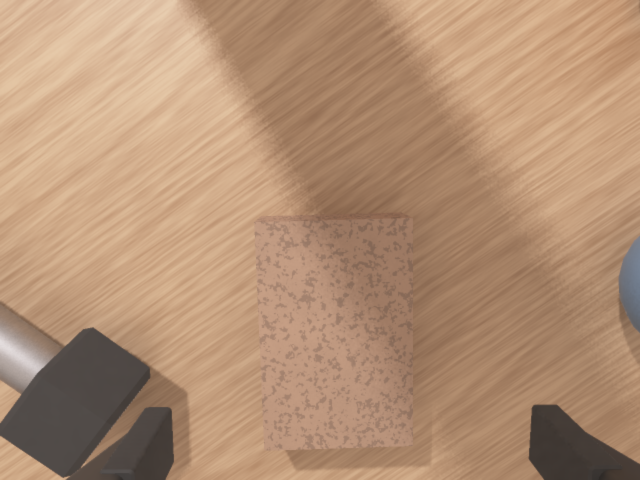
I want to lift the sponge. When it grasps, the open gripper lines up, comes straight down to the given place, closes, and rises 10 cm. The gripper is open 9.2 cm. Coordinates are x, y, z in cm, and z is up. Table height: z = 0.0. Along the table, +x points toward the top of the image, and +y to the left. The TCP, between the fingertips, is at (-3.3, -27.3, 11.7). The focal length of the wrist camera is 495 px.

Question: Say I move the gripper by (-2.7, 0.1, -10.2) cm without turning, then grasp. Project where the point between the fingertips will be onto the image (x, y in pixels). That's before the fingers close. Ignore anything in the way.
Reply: (333, 374)

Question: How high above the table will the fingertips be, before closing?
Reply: 1.4 cm

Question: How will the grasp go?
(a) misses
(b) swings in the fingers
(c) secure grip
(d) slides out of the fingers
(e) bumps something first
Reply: c

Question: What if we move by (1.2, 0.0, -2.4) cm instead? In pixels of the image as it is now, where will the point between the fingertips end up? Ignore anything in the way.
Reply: (346, 356)

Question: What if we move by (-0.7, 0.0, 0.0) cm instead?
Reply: (352, 458)

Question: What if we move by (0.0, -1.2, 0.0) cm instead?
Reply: (398, 433)
